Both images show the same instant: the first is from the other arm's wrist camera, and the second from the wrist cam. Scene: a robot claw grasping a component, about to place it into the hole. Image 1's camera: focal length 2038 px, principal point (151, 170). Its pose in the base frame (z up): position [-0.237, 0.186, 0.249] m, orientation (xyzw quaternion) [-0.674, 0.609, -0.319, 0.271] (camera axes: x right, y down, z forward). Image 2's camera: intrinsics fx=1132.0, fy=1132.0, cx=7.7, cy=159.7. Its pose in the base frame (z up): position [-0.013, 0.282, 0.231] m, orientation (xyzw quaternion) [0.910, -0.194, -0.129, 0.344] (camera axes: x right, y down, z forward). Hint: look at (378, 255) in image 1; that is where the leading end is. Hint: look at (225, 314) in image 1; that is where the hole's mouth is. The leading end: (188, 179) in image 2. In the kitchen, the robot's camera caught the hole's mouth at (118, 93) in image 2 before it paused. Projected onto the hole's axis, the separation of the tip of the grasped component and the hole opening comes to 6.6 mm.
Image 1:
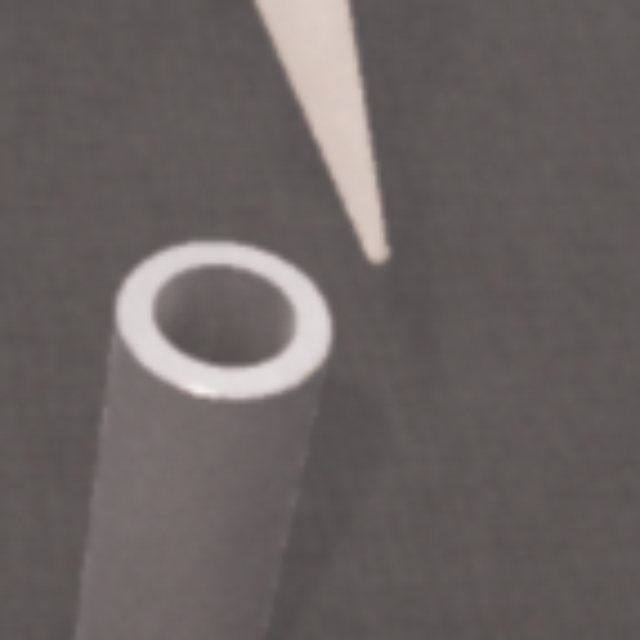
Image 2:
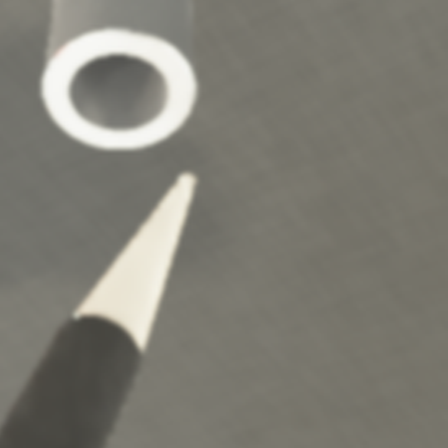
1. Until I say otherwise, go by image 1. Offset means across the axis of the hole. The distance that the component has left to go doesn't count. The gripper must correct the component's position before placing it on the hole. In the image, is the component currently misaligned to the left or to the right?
To the right
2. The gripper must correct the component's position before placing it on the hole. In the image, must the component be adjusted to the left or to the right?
To the left
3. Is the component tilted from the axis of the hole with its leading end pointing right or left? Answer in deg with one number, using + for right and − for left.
19
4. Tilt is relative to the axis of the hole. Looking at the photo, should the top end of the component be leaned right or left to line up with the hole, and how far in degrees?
Right, 19°
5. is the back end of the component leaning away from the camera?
no
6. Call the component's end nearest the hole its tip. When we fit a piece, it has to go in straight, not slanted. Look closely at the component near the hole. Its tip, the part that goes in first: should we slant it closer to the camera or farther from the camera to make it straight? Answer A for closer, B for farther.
A
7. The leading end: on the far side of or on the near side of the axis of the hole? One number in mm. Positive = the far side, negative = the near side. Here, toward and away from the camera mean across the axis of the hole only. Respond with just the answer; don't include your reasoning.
8.5
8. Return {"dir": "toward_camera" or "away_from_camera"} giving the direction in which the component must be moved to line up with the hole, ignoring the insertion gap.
{"dir": "toward_camera"}
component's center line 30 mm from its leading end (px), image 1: (327, 81)
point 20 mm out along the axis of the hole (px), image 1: (246, 189)
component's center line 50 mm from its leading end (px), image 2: (106, 337)
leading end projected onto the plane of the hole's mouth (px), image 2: (187, 154)
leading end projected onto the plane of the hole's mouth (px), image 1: (368, 295)
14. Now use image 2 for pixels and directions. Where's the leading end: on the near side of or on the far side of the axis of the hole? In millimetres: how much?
far side, 13.9 mm
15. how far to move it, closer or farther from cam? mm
closer, 13.9 mm
